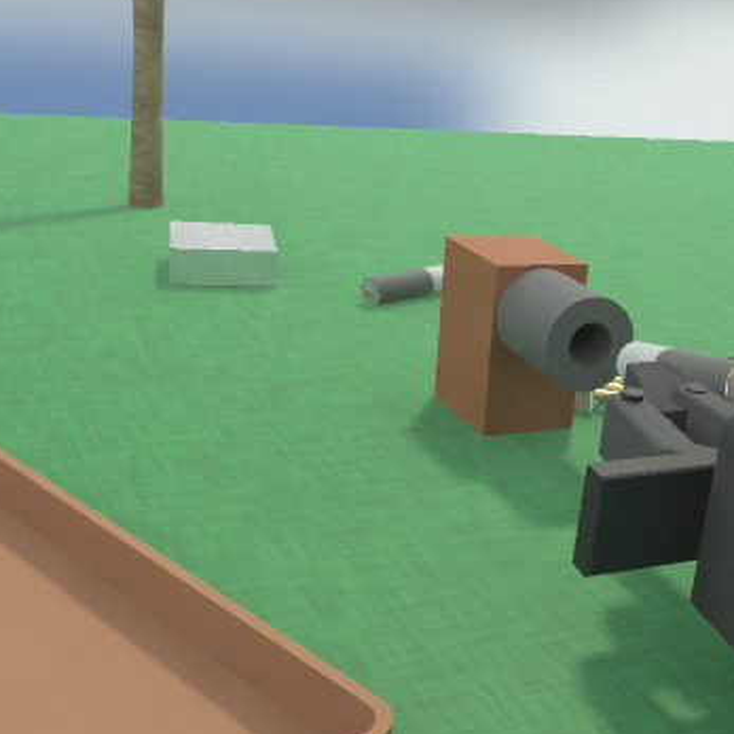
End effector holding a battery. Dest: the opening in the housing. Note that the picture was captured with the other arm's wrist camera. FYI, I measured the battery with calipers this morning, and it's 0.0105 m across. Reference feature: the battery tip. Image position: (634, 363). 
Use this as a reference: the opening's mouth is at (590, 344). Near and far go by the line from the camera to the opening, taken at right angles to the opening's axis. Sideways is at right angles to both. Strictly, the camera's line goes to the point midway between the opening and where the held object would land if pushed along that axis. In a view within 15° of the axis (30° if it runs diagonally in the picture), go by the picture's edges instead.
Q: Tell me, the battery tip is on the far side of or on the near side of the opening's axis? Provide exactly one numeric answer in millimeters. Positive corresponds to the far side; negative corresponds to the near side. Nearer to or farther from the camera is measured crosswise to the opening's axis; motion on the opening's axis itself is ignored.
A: -2.3
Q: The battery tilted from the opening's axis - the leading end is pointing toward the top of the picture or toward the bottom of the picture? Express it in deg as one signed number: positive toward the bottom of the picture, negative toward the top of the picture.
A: 10
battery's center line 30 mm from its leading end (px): (707, 379)
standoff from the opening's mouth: 23.9 mm
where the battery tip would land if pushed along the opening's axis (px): (587, 335)
